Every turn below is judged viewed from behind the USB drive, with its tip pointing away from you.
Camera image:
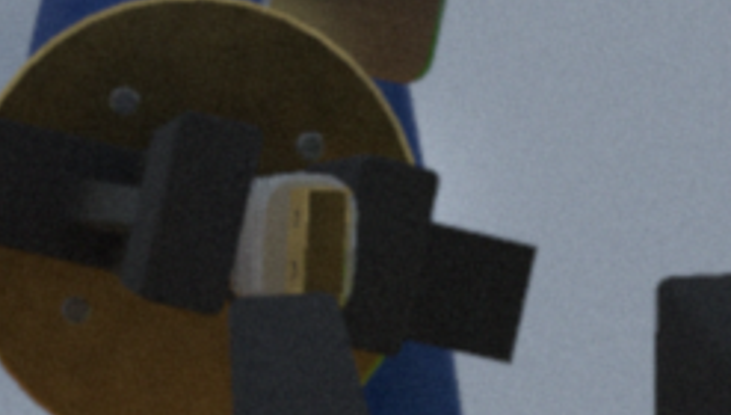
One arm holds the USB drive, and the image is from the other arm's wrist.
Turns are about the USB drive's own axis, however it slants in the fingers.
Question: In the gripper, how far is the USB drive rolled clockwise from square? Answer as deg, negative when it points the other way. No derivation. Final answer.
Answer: 10

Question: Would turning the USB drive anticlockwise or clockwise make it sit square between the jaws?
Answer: anticlockwise
